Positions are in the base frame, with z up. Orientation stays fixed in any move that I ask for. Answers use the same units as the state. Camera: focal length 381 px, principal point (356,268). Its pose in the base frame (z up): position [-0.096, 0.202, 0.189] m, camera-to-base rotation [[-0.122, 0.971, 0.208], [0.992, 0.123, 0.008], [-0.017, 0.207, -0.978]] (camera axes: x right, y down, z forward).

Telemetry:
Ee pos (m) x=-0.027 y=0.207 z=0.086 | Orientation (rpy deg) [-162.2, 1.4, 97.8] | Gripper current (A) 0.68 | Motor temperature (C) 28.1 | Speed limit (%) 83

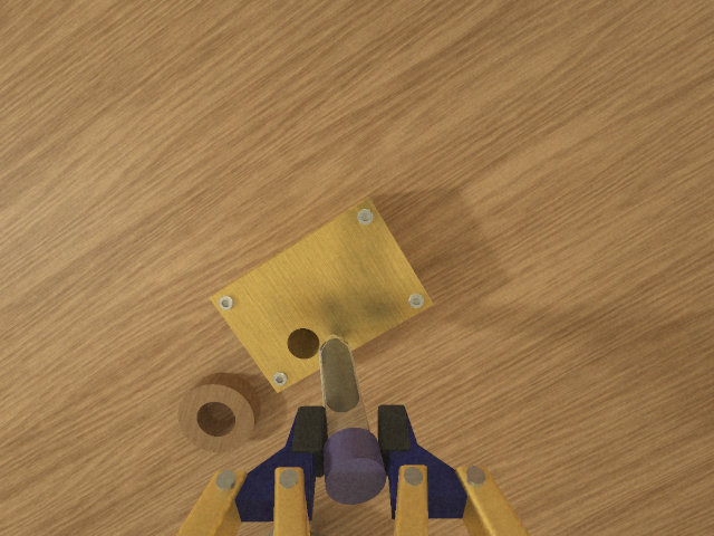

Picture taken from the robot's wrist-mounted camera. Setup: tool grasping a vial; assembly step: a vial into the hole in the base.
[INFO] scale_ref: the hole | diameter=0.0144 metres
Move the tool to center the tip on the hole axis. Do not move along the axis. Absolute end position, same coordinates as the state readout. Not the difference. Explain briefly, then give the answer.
Now at x=-0.027 y=0.207 z=0.086
Move by x=0.006 y=-0.013 z=0.000
x: -0.027 + 0.006 = -0.021
y: 0.207 - 0.013 = 0.194
z: 0.086 + 0.000 = 0.086
So: x=-0.021 y=0.194 z=0.086
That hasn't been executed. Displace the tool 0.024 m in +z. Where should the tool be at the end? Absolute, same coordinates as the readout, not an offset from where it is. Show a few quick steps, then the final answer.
Now at x=-0.027 y=0.207 z=0.086
Move by x=0.000 y=0.000 z=0.024
x: -0.027 + 0.000 = -0.027
y: 0.207 + 0.000 = 0.207
z: 0.086 + 0.024 = 0.110
So: x=-0.027 y=0.207 z=0.110
